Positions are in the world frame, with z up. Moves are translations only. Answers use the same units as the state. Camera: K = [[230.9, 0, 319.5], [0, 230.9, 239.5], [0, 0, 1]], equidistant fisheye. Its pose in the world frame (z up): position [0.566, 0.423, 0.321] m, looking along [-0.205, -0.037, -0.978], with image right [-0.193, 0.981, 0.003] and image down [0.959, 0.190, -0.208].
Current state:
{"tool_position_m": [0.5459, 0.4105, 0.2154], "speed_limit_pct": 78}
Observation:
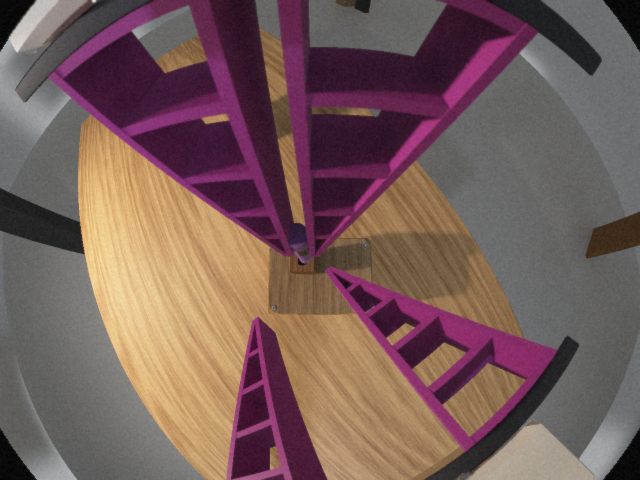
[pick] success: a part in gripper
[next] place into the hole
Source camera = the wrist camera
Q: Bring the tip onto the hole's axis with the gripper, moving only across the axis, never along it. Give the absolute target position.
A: [0.5441, 0.4048, 0.2154]

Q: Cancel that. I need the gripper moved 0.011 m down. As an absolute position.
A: [0.5459, 0.4105, 0.2044]
